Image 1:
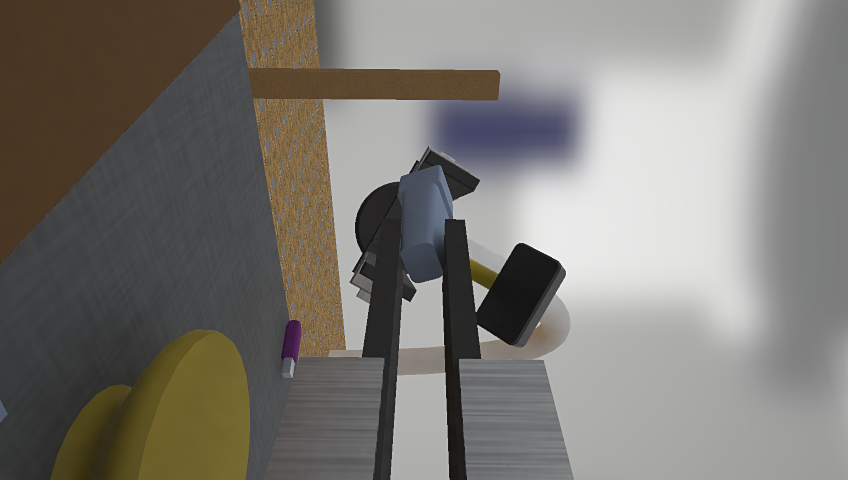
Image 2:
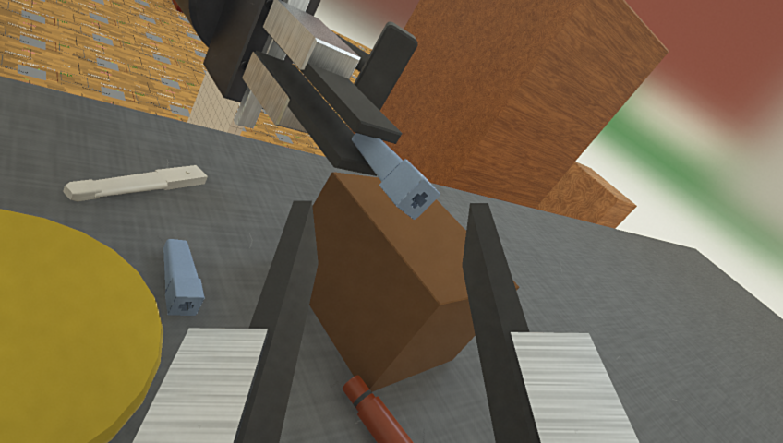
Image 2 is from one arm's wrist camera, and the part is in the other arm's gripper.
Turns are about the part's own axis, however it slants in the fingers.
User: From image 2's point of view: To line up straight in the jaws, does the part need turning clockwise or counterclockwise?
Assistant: counterclockwise

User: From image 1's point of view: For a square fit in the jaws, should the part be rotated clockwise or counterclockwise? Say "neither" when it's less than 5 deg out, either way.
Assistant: clockwise

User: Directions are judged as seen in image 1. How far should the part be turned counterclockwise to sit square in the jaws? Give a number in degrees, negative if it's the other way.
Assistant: -20

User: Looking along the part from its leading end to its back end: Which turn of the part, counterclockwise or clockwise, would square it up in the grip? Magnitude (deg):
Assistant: counterclockwise, 20 deg
